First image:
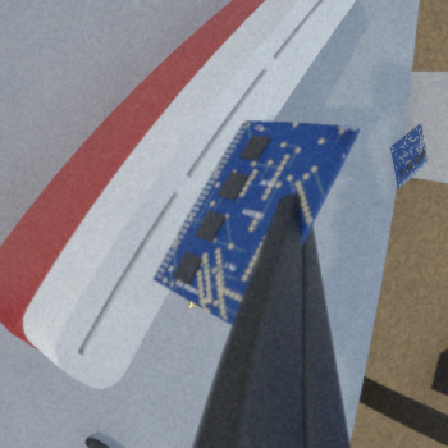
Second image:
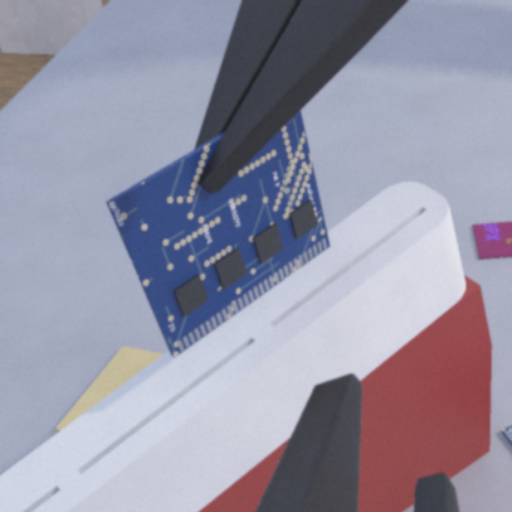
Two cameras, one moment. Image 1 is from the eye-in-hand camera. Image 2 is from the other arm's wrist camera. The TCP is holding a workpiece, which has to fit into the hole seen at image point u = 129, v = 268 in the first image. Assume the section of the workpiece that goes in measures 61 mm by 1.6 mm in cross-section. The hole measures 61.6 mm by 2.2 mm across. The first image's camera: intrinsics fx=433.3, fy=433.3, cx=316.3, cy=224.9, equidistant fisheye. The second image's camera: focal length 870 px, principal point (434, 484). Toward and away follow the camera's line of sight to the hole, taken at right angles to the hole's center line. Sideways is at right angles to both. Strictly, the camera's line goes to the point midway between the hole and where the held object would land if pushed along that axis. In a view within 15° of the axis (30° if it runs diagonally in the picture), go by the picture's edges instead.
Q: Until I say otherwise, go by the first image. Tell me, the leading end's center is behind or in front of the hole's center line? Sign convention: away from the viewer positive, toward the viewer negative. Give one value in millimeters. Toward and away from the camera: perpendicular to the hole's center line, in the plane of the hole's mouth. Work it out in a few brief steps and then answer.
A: The first image: leading end at (200, 196), hole at (129, 268)
The second image: leading end at (255, 298), hole at (350, 265)
Let g be the gap along the axis, d the offset away from the first image's camera, and s the offset downward in the first image
s ≈ -24.6 mm
In the first image it looks 16.9 mm out along the axis: 0.51 g + 0.85 d + 0.15 s = 16.9
In the second image it looks 0.1 mm out along the axis: 0.76 g + 0.35 d + 0.55 s = 0.1
Solving: g = 9.4 mm, d = 18.6 mm
=> +18.6
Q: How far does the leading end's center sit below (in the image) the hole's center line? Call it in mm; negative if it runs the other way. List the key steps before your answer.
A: Leading end at (200, 196), hole at (129, 268)
Gap along the axis ≈ 9.2 mm
Pushed straight in, it lands at (183, 196)
Its miss has a component of 76.3 px toward the top of the picture
Scale that way ≈ 3.11 px/mm
Offset = 76.3 / 3.11 = 24.5 mm
=> -24.5
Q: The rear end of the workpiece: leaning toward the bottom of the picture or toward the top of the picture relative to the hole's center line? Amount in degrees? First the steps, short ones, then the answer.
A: Leading end at (200, 196)
30 mm back along its center line: (263, 213)
If it were straight, that would be at (269, 196)
The difference has a component of 17.7 px toward the bottom of the picture
At about 3.64 px/mm, that's 17.7 / 3.64 = 4.9 mm
Its rear end leans asin(4.9 / 30) = 9° that way, so its leading end points toward the top of the picture
=> down, 9°
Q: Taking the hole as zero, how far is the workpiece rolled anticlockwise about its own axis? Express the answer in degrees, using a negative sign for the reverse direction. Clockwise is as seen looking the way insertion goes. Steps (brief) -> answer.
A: Across its leading end, its midline runs from (155, 277) to (243, 123)
Matched to the hole, that would run from (145, 270) to (251, 132)
So it's rolled about 9° anticlockwise
=> +9
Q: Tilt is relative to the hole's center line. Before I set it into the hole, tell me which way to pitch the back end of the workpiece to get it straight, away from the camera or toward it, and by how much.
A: Away from the camera by 2°
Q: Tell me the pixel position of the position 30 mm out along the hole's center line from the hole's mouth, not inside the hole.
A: (186, 281)
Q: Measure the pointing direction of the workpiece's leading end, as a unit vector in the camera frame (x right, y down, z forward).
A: [-0.77, -0.20, 0.61]
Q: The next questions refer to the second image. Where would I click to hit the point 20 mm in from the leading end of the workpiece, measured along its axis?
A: (236, 238)
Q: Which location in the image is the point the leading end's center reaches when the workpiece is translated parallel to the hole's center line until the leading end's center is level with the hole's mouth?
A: (266, 320)
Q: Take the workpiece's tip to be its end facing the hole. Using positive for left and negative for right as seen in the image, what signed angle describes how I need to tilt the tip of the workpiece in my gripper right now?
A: -7°
